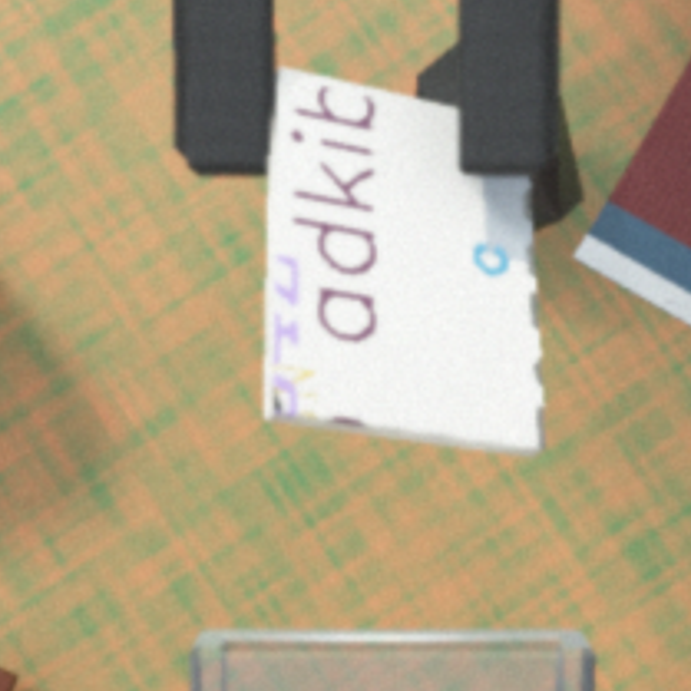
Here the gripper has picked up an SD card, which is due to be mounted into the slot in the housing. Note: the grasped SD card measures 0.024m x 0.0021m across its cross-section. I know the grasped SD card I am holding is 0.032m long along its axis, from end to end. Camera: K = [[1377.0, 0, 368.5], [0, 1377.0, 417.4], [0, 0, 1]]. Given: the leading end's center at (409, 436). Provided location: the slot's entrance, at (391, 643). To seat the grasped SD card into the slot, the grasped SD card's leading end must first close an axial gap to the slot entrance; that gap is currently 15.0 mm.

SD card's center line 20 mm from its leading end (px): (404, 219)
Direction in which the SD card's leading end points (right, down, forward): [0.01, 0.93, -0.37]
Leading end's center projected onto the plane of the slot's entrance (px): (408, 618)
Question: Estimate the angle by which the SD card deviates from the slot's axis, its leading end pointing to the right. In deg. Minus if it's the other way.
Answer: +1.1
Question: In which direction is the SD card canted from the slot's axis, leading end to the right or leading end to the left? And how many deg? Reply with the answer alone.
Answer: 1.1 degrees right
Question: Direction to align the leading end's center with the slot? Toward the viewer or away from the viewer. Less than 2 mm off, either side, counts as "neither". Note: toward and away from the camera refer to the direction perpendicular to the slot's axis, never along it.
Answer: Toward
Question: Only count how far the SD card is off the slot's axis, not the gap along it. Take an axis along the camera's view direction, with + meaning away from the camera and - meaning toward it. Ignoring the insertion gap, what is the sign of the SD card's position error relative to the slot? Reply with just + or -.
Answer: +
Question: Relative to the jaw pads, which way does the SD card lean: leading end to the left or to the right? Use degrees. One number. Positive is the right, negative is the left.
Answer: +0.5
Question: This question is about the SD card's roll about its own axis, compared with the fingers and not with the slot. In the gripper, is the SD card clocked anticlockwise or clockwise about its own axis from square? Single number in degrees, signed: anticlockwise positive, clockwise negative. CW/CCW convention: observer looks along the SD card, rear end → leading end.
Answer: +22.4
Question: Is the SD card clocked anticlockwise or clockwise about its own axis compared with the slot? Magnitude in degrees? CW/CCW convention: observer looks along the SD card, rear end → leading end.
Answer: 22.5 degrees anticlockwise
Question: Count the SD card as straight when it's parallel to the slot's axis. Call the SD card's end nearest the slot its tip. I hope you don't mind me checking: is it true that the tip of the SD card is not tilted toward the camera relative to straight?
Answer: No
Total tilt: 26.6 degrees
